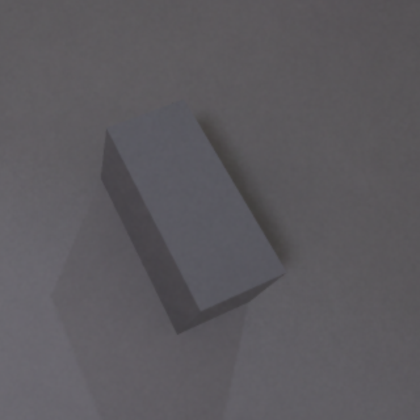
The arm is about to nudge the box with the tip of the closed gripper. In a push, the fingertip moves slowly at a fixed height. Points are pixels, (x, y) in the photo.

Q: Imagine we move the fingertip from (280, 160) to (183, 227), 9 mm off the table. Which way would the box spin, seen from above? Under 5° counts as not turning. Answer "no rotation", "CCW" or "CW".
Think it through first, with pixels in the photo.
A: In the photo, it goes mostly left.
The center of mass is at (180, 218). Projected to the push's height, it's at (174, 230).
The push's line passes through the center of mass.
Pushing left, through the center of mass, slides it with almost no turn.
Answer: no rotation
